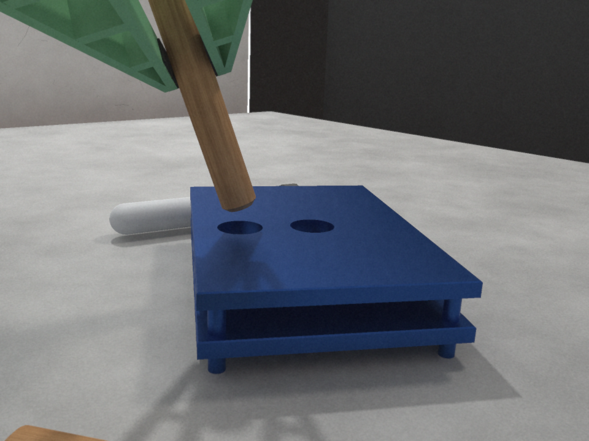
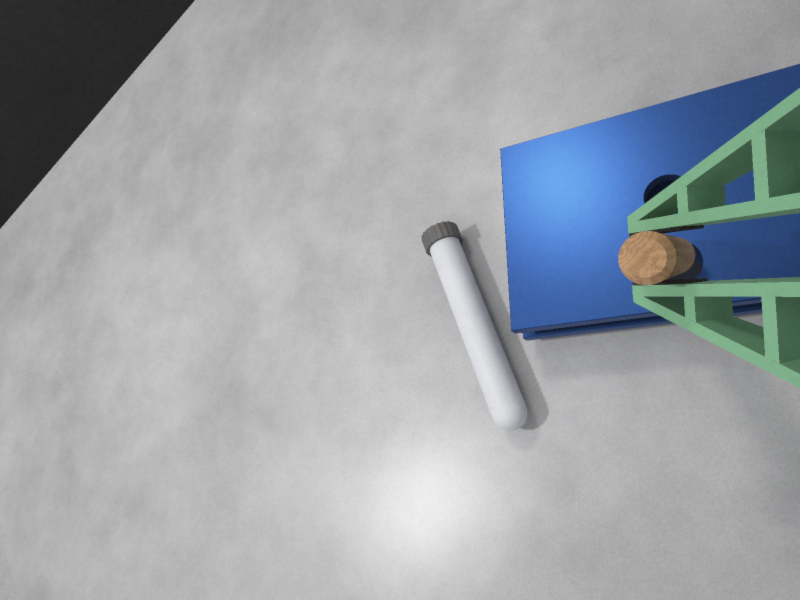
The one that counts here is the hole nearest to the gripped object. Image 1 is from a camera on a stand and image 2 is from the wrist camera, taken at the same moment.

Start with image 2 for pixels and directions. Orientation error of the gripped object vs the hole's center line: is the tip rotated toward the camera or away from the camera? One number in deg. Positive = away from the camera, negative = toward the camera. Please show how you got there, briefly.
Tip at (675, 255)
50 mm back along its center line: (657, 257)
If it were straight, that would be at (654, 195)
The difference has a component of 55.5 px toward the camera
At about 3.55 px/mm, that's 55.5 / 3.55 = 15.6 mm
Its tail end leans asin(15.6 / 50) = 18° that way, so its tip points away from the camera
Final answer: 18
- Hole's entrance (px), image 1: (240, 227)
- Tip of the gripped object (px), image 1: (240, 206)
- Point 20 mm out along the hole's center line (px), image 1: (240, 171)
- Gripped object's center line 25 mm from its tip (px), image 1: (216, 138)
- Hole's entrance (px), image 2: (677, 262)
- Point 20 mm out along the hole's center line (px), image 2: (670, 243)
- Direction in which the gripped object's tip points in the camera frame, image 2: [0.49, -0.07, 0.87]
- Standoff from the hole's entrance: 7.4 mm
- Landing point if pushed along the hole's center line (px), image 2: (677, 262)
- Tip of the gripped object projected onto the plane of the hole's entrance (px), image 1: (240, 227)

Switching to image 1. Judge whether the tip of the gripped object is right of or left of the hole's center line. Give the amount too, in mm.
Right, 0.1 mm
